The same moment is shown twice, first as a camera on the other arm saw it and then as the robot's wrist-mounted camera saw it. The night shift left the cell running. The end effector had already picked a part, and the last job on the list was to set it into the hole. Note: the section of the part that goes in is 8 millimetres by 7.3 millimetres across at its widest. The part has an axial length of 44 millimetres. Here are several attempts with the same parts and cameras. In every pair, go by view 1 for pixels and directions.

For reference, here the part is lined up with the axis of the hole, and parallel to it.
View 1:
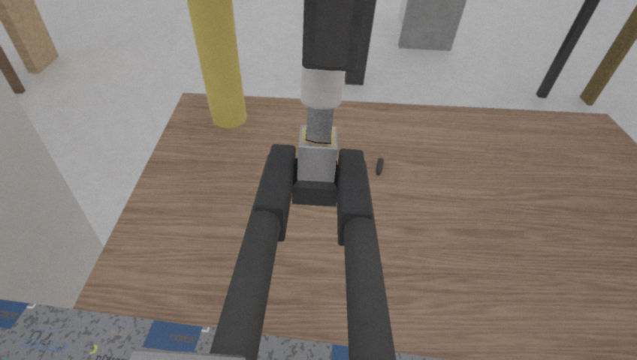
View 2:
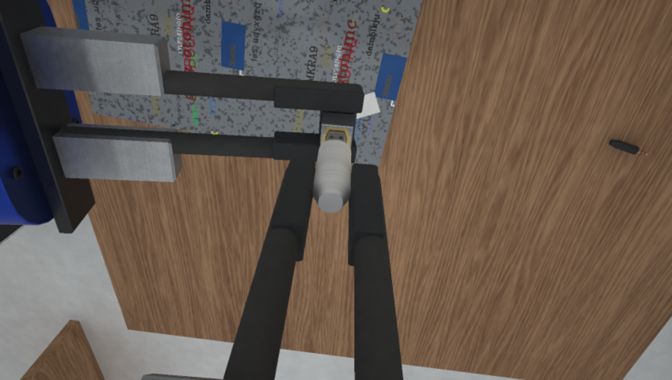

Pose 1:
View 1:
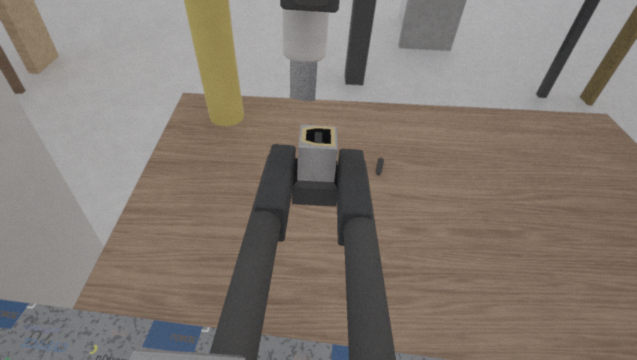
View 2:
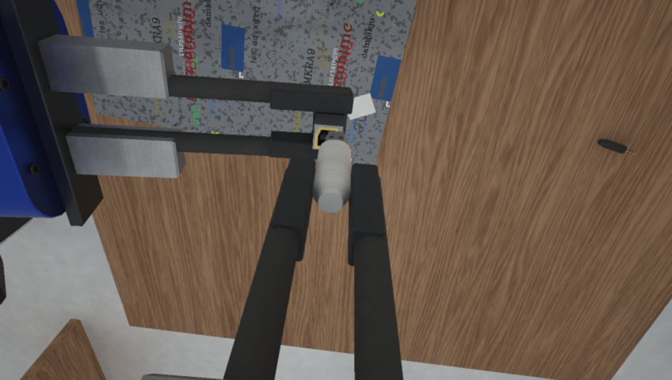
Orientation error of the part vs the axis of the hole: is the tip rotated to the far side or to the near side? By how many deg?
0 degrees
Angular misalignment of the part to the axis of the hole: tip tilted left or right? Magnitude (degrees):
0 degrees
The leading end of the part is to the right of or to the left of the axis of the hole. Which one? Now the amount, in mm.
left, 5 mm

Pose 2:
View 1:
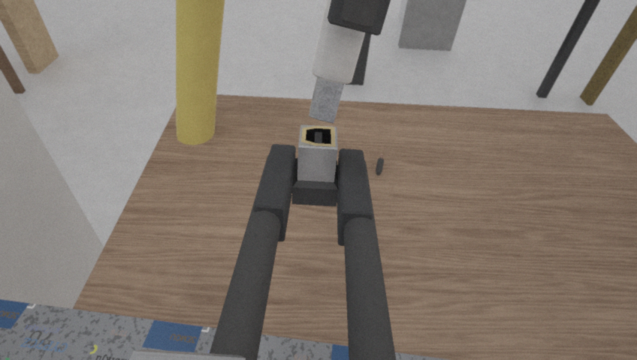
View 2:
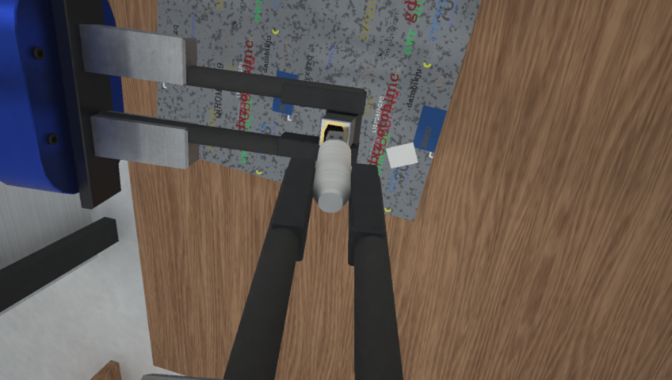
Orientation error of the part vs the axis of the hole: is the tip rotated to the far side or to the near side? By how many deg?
near side, 11 degrees
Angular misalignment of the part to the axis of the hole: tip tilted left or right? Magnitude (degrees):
left, 10 degrees
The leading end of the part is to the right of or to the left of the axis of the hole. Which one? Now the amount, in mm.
0 mm

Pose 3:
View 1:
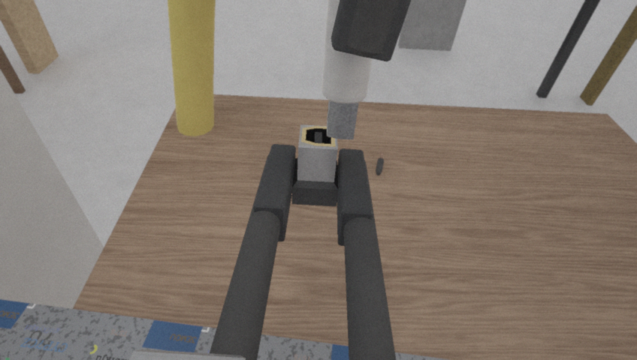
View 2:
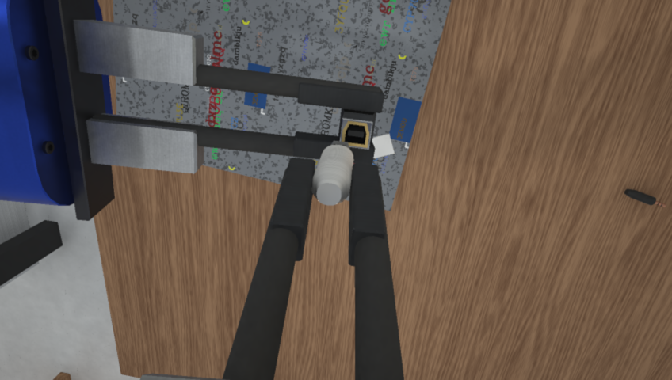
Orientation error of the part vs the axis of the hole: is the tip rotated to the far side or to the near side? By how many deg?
0 degrees
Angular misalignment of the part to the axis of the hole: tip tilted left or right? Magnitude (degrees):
0 degrees
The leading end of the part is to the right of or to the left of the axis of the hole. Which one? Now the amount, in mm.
right, 6 mm
